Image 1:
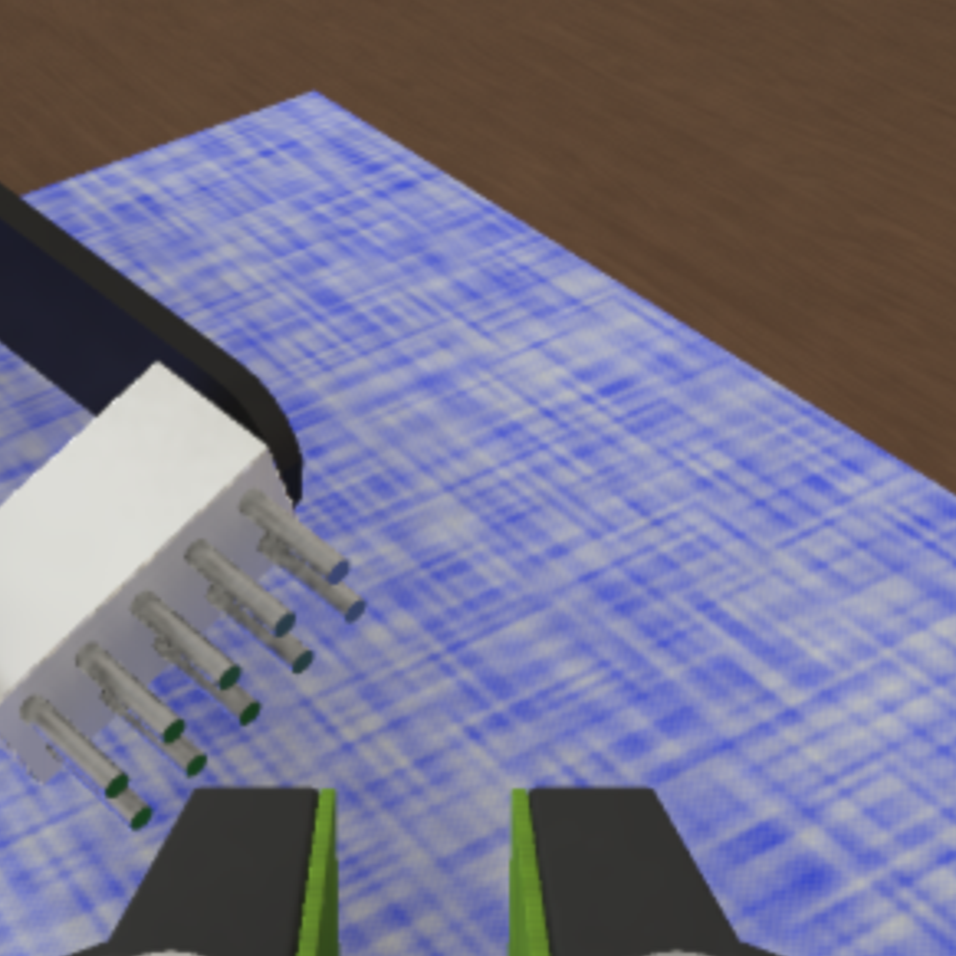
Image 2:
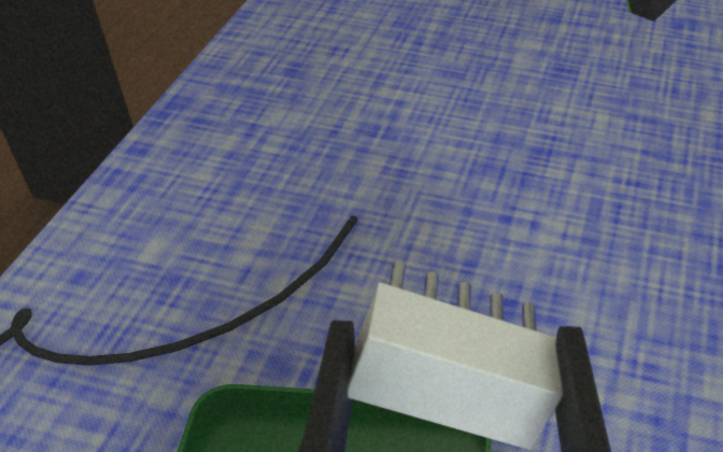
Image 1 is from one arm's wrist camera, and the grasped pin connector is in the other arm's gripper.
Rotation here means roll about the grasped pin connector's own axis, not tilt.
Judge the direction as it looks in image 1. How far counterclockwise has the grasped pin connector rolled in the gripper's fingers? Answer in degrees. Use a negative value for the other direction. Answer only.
18

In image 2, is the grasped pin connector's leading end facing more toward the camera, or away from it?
Away

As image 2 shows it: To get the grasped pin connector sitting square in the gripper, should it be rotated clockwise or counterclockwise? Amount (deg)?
Counterclockwise, 18 degrees

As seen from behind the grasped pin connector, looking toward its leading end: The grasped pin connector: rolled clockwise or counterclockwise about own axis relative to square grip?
Clockwise

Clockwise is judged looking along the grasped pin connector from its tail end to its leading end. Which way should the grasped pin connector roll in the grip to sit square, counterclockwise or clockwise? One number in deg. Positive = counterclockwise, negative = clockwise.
18
